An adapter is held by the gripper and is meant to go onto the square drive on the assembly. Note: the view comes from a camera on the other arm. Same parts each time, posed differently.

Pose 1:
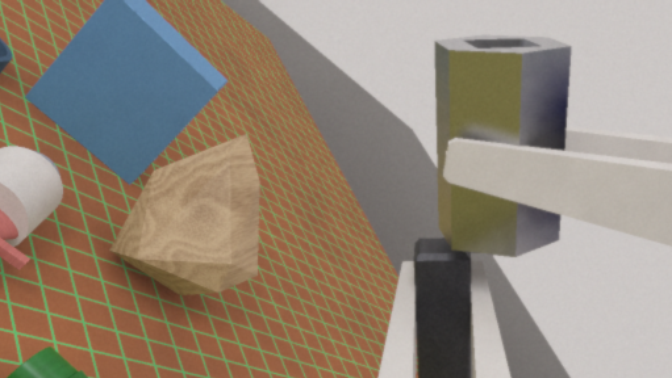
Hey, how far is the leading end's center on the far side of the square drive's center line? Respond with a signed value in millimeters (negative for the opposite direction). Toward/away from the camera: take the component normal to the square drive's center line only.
+1
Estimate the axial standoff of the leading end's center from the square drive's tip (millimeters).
2

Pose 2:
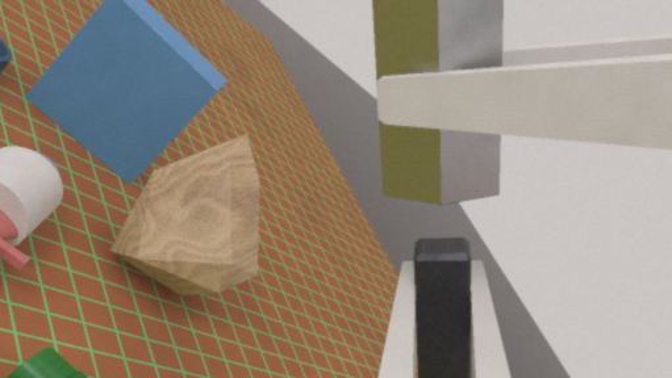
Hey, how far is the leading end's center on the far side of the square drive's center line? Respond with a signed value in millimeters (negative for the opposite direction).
0
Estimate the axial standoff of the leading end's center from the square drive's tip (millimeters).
13

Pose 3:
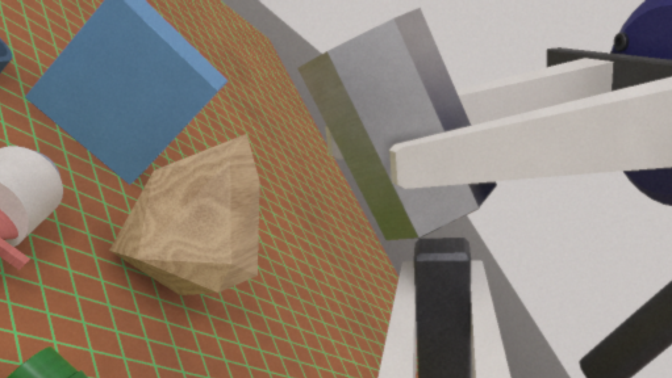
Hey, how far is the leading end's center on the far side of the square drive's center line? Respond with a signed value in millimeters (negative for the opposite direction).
+4
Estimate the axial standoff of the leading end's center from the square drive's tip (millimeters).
6

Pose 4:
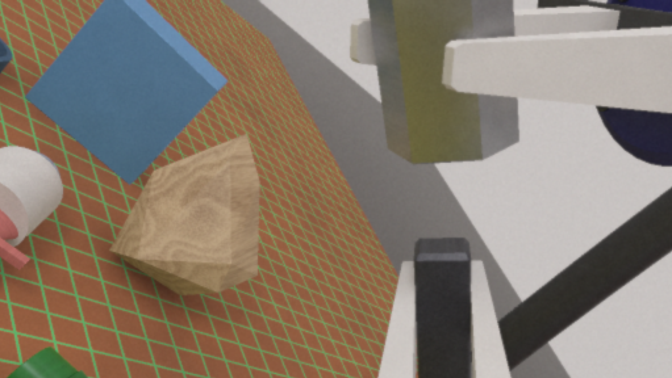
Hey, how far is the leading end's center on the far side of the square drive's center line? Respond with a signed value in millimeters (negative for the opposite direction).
0
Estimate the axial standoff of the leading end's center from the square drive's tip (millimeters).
22

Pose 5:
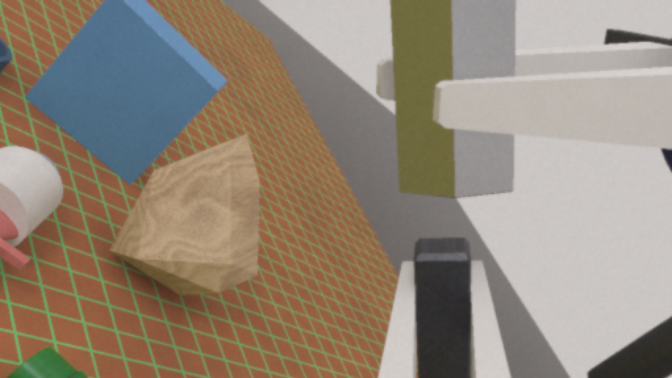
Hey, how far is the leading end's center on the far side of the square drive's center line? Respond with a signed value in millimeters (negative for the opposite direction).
+3
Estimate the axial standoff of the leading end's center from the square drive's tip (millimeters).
13
